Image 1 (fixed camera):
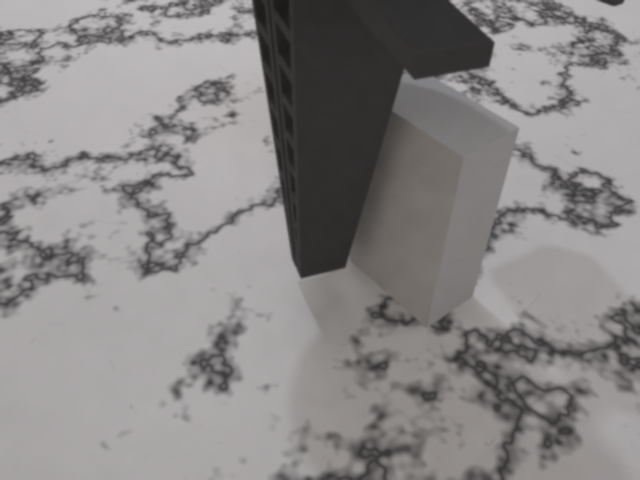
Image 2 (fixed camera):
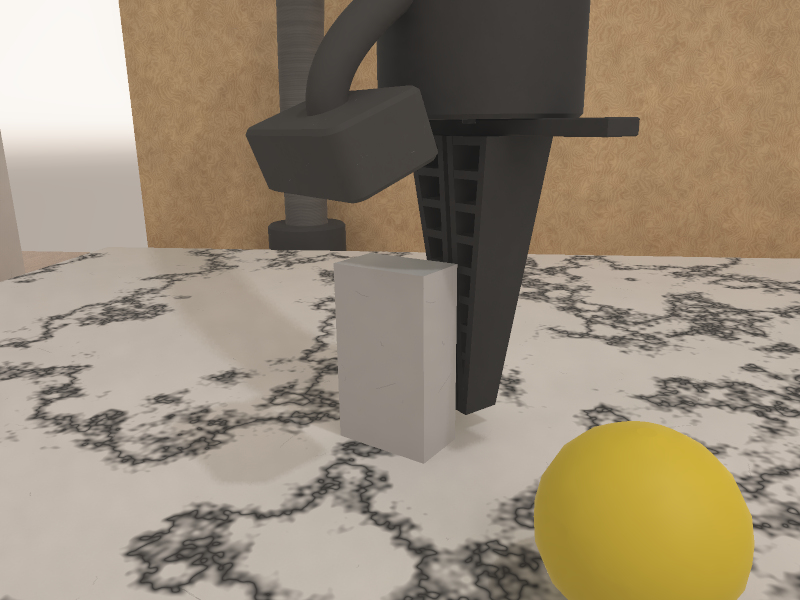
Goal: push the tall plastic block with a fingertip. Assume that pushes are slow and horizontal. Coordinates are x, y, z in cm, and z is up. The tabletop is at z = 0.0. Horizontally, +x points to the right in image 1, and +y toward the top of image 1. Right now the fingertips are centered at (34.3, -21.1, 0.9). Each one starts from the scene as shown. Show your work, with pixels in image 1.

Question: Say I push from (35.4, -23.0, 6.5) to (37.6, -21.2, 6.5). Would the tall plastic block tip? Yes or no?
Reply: Center of mass: (422, 203)
Path: (359, 178) to (427, 144)
The push is 6.5 cm up, and the edge of the base is 1.2 cm past the center of mass.
Tipping takes table friction over about 0.2, and most tables have more.
Answer: Yes

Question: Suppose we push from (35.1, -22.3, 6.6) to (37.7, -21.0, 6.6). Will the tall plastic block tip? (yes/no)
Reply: Center of mass: (422, 203)
Path: (350, 163) to (428, 141)
The push is 6.6 cm up, and the edge of the base is 1.3 cm past the center of mass.
Tipping takes table friction over about 0.2, and most tables have more.
Answer: yes
